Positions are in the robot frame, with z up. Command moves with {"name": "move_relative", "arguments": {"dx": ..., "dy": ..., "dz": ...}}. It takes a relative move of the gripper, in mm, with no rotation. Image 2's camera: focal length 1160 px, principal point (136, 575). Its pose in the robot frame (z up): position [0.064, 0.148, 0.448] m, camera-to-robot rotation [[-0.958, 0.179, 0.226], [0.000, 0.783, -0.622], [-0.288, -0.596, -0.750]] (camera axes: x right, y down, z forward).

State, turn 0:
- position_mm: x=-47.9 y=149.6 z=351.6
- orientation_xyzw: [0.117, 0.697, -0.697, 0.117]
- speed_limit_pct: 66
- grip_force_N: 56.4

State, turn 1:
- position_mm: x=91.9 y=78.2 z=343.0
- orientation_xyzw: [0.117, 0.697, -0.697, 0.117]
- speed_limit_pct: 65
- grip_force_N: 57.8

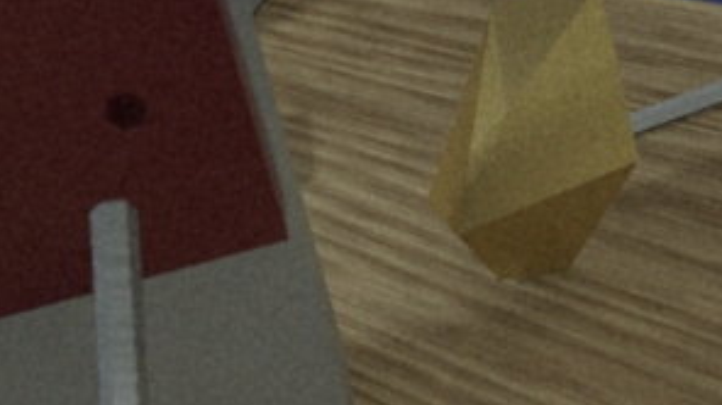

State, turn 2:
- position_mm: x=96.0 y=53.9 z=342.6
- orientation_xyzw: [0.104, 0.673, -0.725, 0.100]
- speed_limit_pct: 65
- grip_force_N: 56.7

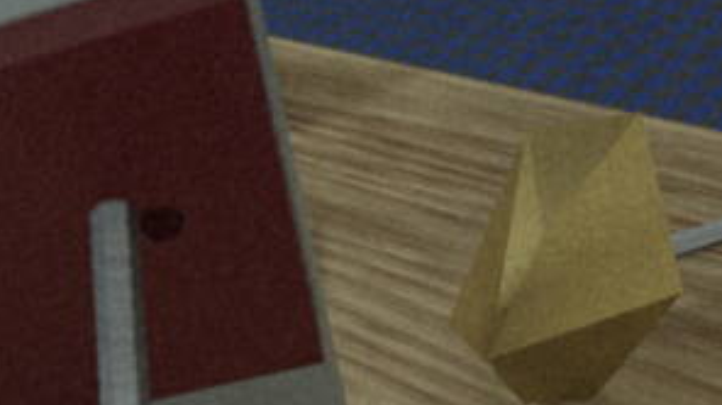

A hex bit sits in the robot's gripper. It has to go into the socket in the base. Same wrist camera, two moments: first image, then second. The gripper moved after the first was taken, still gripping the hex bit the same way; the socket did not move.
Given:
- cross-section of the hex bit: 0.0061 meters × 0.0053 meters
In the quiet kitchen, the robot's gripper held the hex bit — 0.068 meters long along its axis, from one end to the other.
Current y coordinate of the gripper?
53.9
